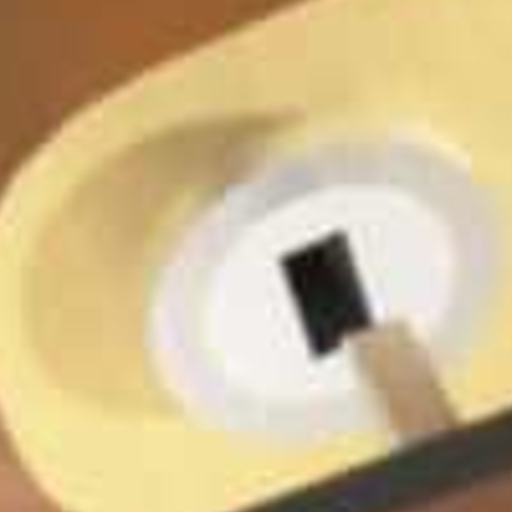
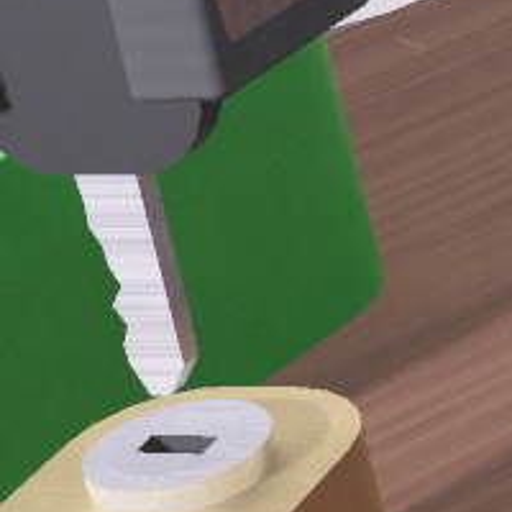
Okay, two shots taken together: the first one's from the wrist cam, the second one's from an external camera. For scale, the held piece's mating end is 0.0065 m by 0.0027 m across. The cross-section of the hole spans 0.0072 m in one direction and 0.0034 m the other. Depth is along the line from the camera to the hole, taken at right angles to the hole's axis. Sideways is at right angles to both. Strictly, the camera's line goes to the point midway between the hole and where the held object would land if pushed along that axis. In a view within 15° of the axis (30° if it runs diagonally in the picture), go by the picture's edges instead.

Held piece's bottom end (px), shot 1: (373, 343)
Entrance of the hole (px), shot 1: (328, 295)
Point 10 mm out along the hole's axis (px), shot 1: (400, 409)
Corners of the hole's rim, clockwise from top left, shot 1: (276, 256), (344, 226), (378, 334), (312, 363)
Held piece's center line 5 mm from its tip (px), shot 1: (405, 403)
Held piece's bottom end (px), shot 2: (168, 388)
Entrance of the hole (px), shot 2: (177, 444)
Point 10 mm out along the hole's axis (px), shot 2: (148, 348)
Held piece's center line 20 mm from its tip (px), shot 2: (115, 182)
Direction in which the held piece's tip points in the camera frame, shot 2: [0.13, 0.89, 0.43]
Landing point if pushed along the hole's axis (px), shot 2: (185, 446)
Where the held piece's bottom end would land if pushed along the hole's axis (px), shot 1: (330, 276)

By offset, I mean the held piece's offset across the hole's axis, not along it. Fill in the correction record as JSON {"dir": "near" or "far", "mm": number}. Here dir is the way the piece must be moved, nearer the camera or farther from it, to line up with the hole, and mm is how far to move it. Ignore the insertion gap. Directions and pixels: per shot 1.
{"dir": "far", "mm": 1.0}
